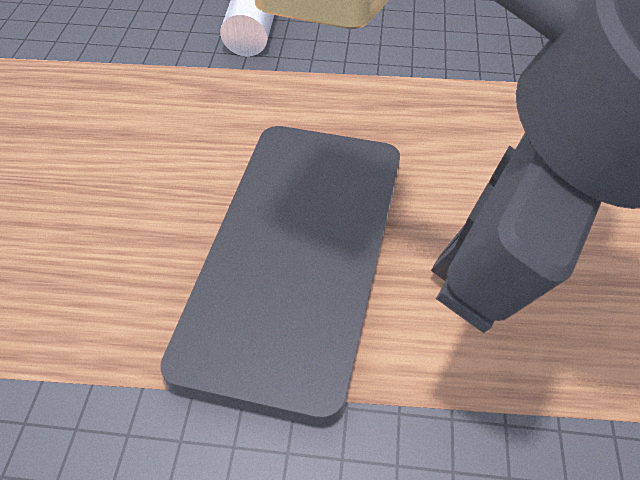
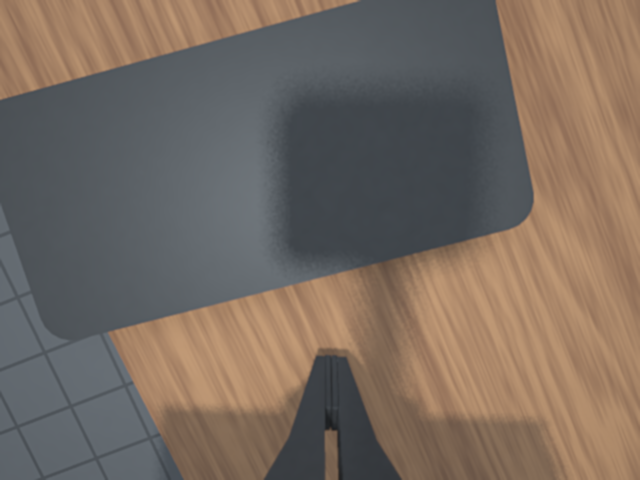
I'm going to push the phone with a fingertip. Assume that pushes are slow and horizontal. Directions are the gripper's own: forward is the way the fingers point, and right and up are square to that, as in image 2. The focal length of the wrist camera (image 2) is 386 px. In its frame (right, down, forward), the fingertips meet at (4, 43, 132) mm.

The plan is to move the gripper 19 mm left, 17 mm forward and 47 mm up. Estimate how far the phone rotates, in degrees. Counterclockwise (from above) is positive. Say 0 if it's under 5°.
0
